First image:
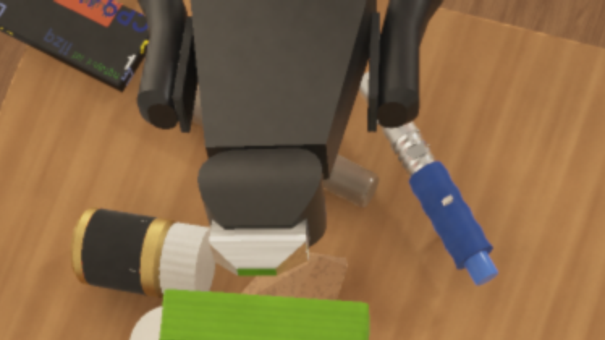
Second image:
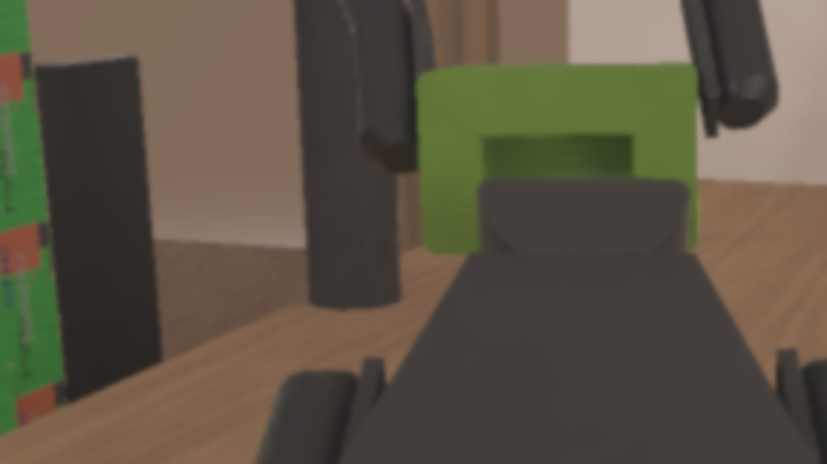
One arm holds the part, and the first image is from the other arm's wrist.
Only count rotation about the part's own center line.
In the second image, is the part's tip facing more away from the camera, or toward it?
Away
